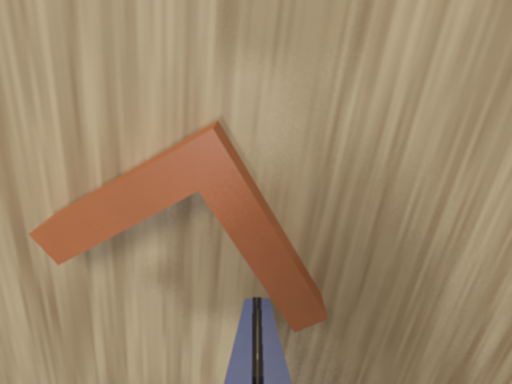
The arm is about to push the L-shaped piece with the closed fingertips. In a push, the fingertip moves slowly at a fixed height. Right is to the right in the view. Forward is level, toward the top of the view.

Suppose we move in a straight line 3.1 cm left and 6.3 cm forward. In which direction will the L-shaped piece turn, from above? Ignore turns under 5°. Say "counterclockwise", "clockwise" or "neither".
neither

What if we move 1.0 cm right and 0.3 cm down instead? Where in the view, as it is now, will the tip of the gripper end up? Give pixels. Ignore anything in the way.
(281, 300)

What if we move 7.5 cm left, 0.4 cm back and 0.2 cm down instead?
(76, 310)

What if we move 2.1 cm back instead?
(256, 344)
